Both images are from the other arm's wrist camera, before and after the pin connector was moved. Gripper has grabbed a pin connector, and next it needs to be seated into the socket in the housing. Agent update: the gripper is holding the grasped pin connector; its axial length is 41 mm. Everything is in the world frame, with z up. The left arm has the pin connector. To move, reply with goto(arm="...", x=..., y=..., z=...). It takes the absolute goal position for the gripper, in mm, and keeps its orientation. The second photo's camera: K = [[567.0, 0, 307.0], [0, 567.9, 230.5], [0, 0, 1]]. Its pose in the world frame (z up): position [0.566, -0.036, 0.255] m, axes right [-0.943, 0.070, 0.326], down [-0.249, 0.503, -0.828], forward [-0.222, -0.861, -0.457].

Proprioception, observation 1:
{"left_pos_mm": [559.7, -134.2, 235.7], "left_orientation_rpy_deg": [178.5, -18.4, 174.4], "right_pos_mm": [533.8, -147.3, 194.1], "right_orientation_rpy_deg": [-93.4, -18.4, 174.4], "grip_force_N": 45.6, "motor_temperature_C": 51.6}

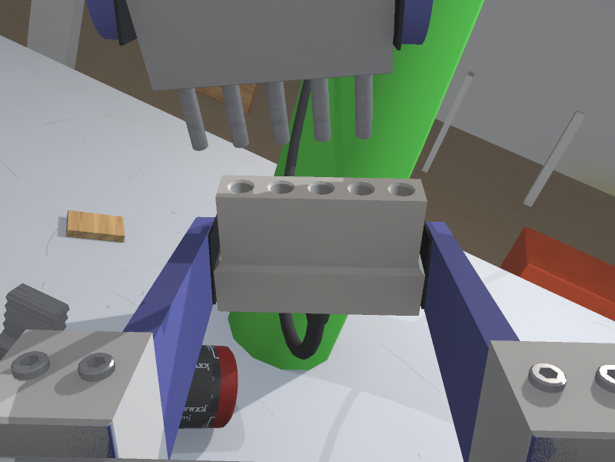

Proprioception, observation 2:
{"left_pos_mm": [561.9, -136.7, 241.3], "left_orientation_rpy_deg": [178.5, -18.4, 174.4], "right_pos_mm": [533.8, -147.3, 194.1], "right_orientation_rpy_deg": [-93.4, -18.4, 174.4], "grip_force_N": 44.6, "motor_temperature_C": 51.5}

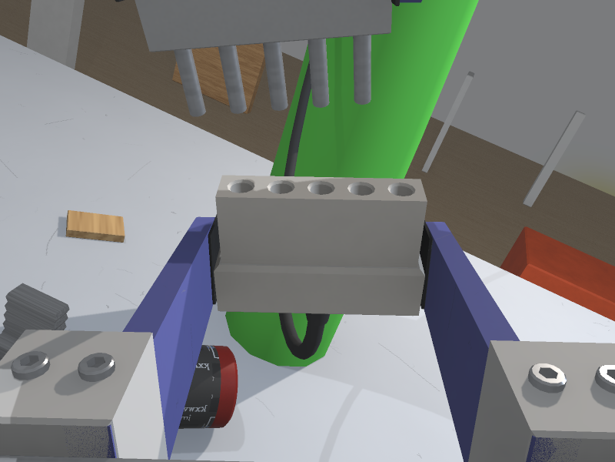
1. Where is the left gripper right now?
[561.9, -136.7, 241.3]

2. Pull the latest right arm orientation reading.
[-93.4, -18.4, 174.4]
